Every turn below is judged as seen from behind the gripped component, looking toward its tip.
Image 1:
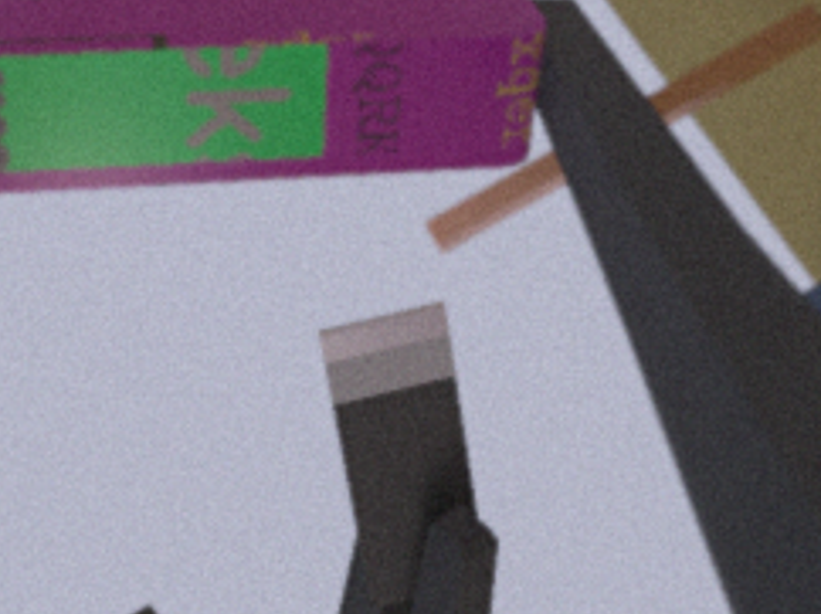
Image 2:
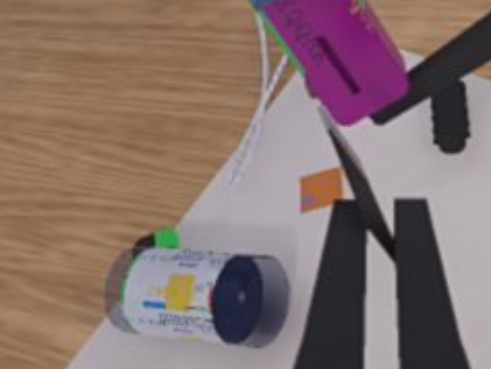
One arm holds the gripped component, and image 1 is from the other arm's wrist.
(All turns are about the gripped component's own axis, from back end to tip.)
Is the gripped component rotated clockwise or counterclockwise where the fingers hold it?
Counterclockwise
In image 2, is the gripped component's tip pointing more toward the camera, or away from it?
Away
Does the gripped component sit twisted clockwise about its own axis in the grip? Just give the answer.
No
